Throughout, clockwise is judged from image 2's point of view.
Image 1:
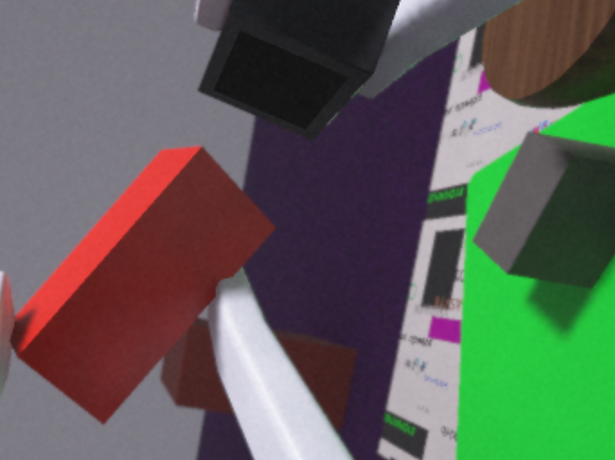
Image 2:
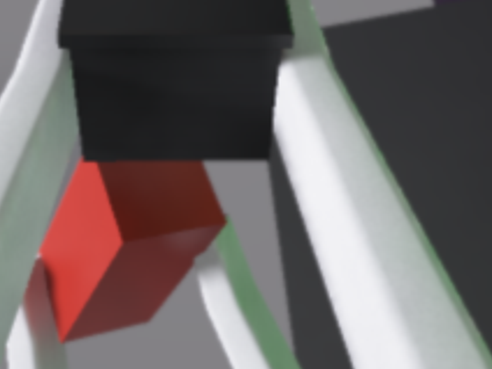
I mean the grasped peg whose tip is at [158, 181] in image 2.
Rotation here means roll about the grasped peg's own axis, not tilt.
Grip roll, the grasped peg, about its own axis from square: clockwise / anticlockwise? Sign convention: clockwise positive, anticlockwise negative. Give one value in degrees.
-21
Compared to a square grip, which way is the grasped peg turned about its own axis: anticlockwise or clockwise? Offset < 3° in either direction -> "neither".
Anticlockwise
